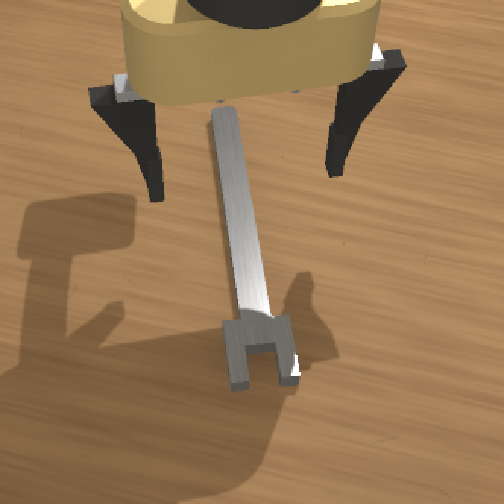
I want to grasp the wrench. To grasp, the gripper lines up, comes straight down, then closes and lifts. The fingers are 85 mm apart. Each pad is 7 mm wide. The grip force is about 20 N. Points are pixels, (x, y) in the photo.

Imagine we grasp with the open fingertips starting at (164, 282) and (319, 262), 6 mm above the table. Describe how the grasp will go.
It's held firmly, and lifts cleanly.
